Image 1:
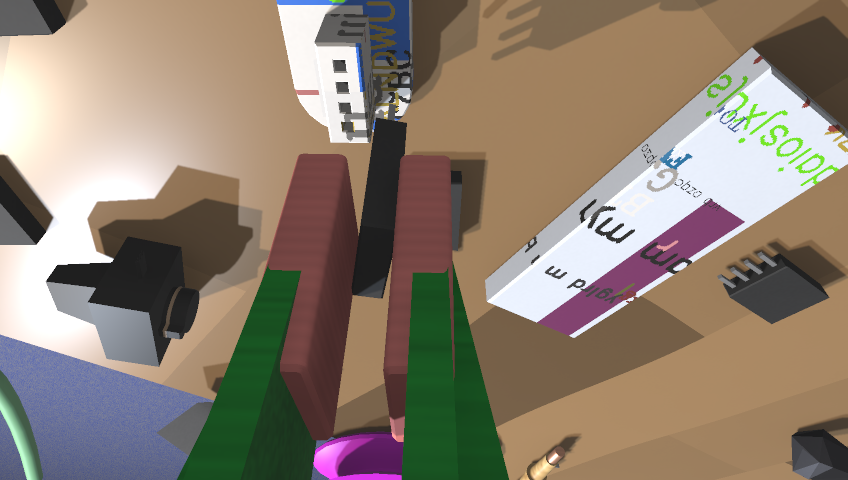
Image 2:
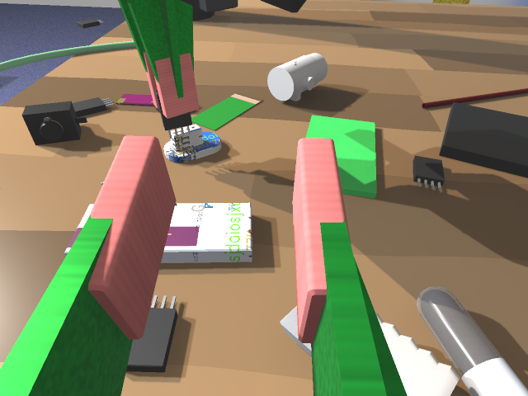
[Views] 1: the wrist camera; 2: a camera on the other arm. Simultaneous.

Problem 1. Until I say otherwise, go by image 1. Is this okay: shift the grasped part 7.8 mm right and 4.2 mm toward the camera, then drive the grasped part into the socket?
Not yet. That move goes the wrong way. Swing the grasped part's rear end 2.7 degrees toward the camera, pivoting on its tip. Twist it 11.0 degrees counterclockwise, as seen from its rear end. Shift the grasped part 7.8 mm left and 4.2 mm toward the camera. Then guide it straight in.

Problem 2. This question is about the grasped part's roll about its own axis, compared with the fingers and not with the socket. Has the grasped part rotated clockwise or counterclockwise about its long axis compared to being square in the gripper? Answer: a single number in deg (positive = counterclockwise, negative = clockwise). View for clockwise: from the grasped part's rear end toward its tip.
-11.0

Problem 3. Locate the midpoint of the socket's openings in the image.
(344,98)

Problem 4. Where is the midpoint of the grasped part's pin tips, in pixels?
(387,134)

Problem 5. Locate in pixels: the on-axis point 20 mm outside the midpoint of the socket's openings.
(323,180)

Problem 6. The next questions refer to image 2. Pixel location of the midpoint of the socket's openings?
(185,129)

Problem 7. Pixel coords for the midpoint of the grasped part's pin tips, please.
(180,135)

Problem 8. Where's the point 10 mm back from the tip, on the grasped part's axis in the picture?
(176,119)

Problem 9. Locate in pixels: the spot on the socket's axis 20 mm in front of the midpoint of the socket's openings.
(180,96)

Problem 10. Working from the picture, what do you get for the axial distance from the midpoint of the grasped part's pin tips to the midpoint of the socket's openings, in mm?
0.8 mm

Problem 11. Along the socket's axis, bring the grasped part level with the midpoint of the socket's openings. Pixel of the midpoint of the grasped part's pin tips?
(180,137)

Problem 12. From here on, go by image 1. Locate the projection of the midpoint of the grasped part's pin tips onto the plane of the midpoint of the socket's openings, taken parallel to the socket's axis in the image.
(388,131)

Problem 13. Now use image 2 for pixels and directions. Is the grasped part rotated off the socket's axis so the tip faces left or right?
right
